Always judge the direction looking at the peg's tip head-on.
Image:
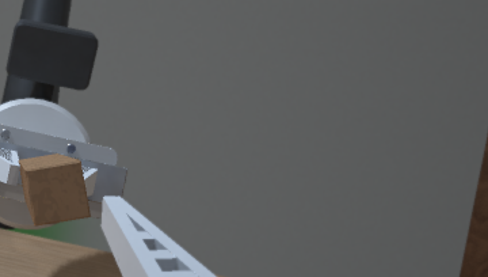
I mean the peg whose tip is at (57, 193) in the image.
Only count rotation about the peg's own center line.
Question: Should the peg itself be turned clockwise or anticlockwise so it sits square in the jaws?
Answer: Clockwise
